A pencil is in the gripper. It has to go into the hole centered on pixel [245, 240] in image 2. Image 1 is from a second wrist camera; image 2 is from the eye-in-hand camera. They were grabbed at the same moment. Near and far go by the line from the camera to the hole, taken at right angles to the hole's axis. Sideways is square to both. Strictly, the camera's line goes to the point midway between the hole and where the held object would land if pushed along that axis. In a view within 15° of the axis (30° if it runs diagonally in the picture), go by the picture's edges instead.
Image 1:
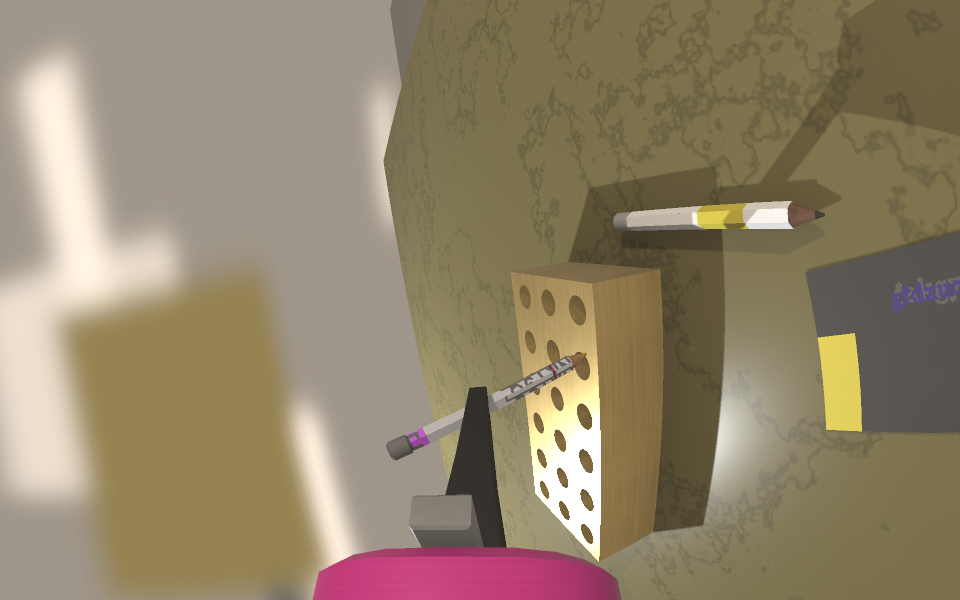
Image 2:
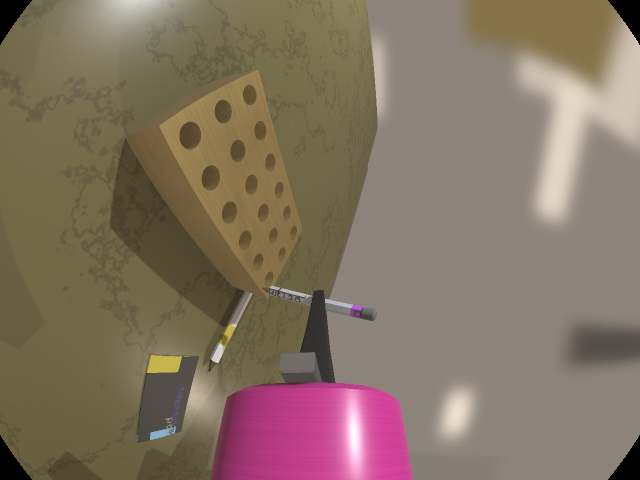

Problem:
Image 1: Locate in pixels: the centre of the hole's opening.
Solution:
[584, 416]

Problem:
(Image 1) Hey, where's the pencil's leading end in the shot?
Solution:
[586, 353]

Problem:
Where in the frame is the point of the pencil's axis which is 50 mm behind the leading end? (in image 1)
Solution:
[477, 410]

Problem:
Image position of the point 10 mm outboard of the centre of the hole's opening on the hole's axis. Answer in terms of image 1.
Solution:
[566, 423]

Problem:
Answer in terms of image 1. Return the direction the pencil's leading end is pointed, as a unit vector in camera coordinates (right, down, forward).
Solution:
[0.88, -0.37, 0.31]

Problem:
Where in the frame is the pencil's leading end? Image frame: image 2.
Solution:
[261, 287]

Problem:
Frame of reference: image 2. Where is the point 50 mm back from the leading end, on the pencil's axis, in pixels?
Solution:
[321, 303]

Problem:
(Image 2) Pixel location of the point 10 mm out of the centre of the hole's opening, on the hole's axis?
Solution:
[257, 243]

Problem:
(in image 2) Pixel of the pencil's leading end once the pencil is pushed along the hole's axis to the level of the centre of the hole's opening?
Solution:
[254, 285]

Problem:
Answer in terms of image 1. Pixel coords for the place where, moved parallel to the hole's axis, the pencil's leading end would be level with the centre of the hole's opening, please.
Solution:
[598, 349]

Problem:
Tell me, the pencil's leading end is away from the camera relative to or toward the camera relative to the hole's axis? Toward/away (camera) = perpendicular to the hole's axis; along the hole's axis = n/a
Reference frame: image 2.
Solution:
Away

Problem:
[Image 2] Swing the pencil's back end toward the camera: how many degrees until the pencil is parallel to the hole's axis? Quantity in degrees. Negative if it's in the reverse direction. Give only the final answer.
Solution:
-11

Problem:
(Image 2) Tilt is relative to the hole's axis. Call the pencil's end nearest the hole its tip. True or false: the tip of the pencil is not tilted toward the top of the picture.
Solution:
True

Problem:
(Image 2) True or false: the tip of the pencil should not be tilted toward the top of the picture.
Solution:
False

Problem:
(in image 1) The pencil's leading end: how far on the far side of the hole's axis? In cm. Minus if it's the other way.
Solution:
-2.99

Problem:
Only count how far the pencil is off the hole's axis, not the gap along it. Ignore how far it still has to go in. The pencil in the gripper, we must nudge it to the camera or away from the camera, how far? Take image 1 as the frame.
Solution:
Away from the camera, 29.9 mm.
